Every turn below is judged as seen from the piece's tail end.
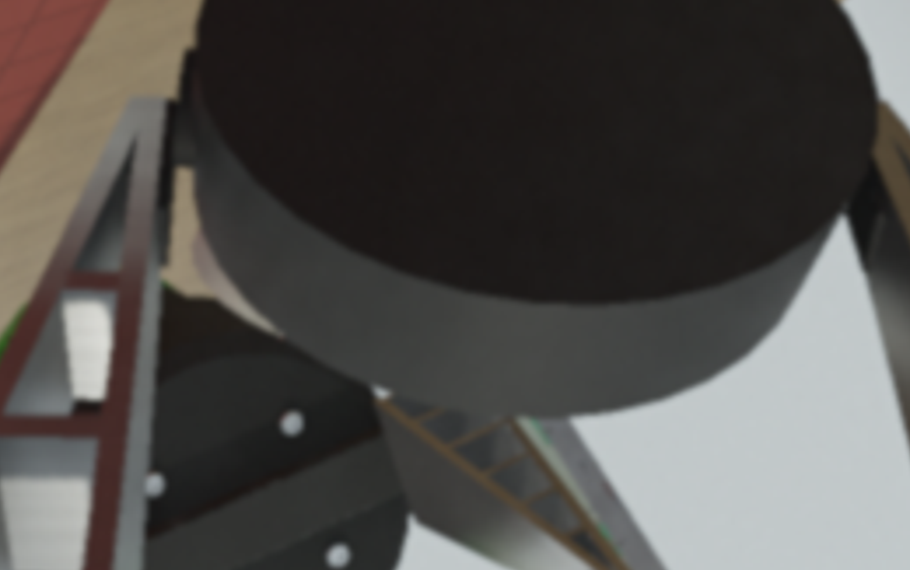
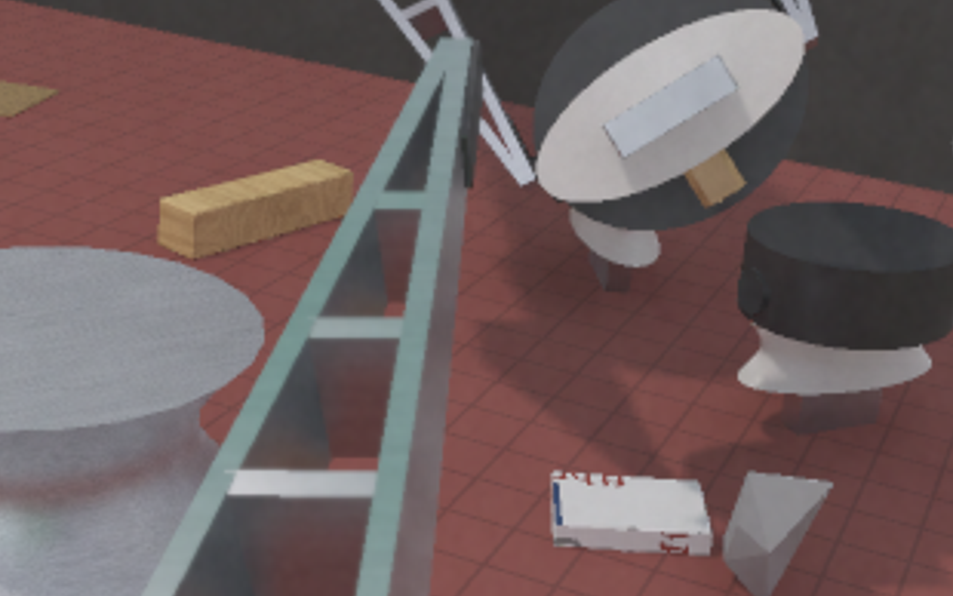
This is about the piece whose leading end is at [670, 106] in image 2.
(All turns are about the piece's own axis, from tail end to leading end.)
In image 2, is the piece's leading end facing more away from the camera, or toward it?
Toward

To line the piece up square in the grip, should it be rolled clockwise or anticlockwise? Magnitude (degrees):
Anticlockwise, 5 degrees
